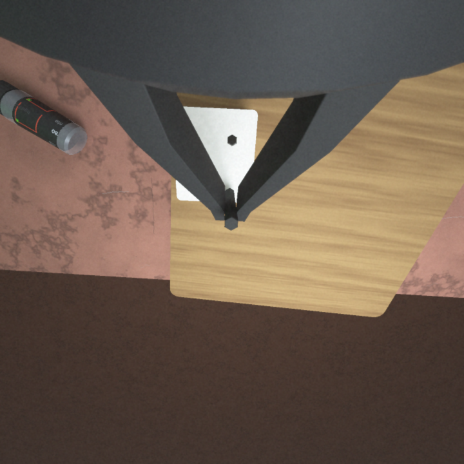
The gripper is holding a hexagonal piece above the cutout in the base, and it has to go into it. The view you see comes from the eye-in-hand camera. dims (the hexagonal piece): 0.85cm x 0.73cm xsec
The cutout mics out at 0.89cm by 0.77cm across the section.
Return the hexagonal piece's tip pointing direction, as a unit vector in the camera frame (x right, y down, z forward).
[-0.02, -0.41, 0.91]
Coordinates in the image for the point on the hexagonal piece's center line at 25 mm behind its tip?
[230, 200]
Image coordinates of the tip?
[229, 192]
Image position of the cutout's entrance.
[232, 140]
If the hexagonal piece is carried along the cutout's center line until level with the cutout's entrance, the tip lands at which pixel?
[229, 191]
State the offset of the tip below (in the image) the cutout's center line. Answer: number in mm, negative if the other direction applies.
41.3
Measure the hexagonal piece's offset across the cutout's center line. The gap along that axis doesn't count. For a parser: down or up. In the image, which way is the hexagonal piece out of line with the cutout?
down
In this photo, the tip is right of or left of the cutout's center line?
Left
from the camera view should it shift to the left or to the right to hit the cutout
to the right
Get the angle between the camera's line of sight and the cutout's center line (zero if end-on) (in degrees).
1
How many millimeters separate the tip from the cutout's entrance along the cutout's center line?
Can't tell exactly from nearly end-on: roughly 0 to 15 mm. A look from the side would help.
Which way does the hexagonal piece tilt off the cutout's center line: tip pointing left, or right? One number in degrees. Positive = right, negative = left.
-1
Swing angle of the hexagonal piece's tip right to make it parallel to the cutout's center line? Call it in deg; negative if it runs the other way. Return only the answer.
1
